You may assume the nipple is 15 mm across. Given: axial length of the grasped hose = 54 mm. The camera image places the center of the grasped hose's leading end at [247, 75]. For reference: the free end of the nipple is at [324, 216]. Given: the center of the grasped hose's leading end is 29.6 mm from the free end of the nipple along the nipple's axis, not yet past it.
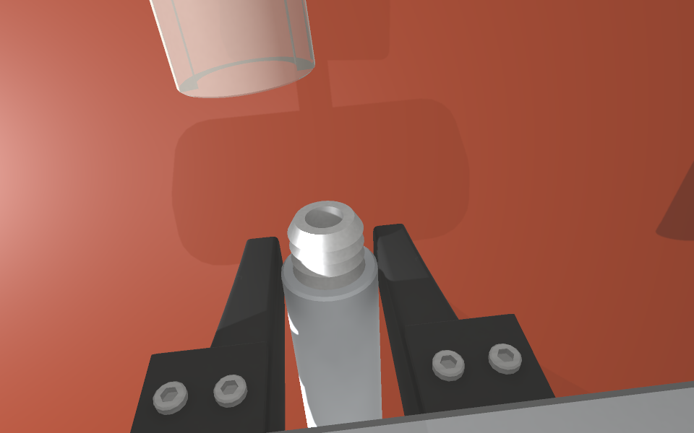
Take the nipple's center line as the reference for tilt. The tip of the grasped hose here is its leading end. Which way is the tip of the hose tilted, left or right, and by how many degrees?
Right, 3.1 degrees
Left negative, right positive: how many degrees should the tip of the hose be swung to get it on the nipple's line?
-3.1°
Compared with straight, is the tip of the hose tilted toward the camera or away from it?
The tip is tilted 2.0° toward the camera.
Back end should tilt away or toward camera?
toward
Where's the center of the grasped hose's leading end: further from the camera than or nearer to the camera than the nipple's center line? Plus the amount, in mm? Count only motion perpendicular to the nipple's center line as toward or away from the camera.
nearer, 3.5 mm
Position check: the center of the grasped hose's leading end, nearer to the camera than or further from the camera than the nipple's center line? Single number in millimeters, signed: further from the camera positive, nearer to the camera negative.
-3.5
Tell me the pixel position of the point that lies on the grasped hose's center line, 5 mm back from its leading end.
[239, 40]
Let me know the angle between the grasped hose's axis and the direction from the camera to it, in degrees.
75.9°
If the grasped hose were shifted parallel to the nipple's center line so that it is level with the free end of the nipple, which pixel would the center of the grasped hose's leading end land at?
[275, 234]
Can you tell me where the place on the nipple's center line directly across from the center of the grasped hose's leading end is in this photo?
[308, 62]
